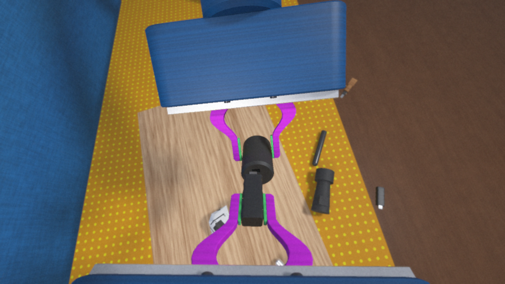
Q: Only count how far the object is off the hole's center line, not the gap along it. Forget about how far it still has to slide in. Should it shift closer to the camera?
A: No
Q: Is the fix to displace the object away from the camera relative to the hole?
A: Yes
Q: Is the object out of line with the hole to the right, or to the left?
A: left
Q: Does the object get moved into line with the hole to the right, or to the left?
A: right
